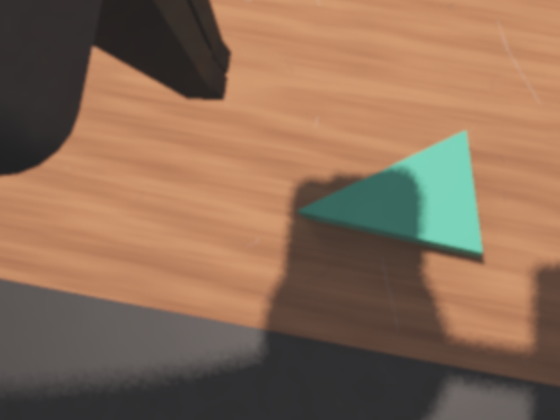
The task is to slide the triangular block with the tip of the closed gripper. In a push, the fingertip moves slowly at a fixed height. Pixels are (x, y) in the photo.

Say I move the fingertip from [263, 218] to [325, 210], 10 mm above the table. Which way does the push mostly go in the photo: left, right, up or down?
right

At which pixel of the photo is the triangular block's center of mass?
[416, 200]

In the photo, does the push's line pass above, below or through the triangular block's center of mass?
Through it

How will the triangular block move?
It slides along with almost no turn.
